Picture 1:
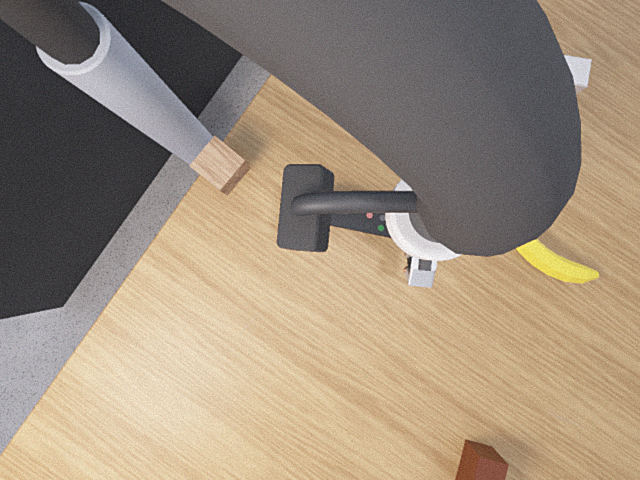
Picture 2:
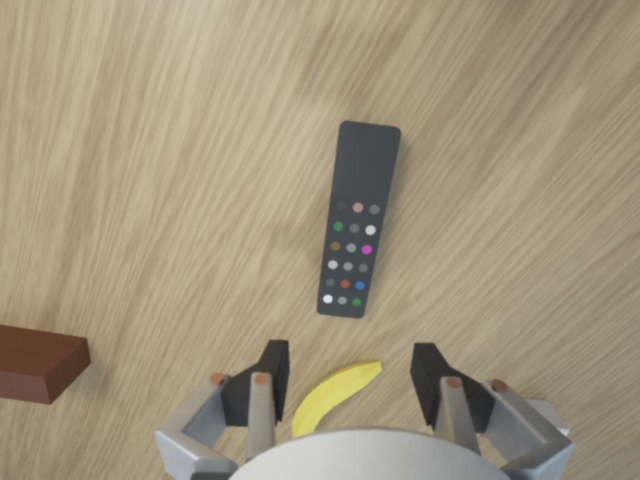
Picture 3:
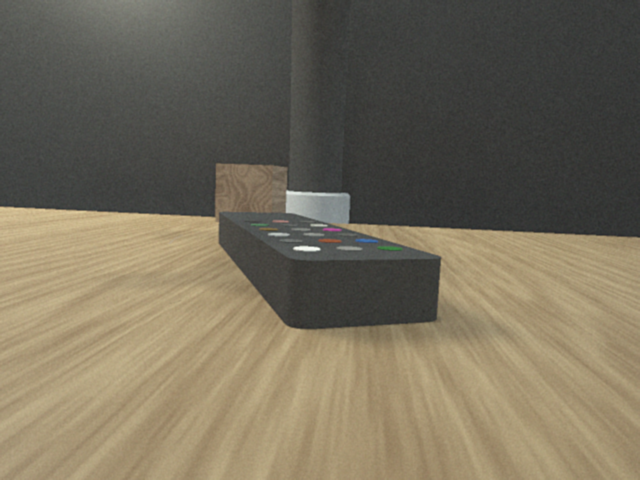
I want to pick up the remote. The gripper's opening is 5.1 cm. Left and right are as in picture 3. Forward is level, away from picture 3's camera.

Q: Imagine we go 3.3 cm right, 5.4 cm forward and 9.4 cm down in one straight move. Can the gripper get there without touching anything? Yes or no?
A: Yes
